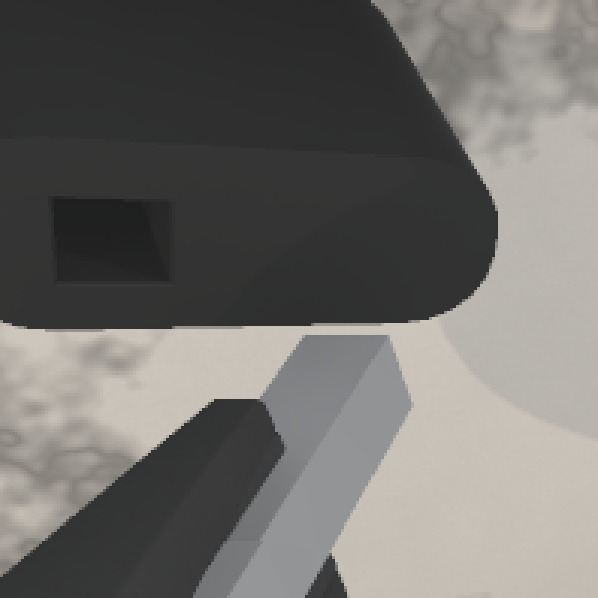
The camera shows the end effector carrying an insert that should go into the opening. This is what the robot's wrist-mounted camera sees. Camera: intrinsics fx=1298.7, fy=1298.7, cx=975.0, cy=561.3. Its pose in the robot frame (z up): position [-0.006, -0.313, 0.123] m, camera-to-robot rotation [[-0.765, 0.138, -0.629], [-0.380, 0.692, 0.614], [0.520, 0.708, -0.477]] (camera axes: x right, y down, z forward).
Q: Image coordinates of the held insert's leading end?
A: (360, 370)

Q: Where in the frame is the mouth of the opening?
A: (115, 244)

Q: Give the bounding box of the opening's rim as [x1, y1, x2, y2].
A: [53, 200, 171, 284]

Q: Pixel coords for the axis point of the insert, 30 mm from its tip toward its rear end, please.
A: (240, 557)

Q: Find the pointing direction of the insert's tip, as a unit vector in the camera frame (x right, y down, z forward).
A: [0.00, -0.67, 0.75]

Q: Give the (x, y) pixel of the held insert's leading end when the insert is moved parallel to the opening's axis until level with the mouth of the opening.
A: (341, 329)

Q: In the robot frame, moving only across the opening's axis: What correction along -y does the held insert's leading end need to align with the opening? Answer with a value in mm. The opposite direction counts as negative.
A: 11

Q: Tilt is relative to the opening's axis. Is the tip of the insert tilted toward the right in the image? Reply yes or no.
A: yes

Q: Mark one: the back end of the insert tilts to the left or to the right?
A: left

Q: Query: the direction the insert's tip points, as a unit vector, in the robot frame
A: [-0.56, 0.00, -0.83]

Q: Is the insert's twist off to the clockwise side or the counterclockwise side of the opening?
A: counterclockwise

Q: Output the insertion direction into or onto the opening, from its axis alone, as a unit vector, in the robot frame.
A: [0.00, 0.00, -1.00]

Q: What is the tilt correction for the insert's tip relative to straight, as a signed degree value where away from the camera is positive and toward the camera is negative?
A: -12°

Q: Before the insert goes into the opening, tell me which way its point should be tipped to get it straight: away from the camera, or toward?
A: Toward

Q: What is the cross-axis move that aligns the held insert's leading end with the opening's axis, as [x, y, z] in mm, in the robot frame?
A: [20.6, -10.6, 0.0]

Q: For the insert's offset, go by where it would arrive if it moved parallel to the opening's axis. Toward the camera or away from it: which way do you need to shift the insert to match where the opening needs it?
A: Toward

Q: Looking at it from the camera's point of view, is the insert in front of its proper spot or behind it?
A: behind
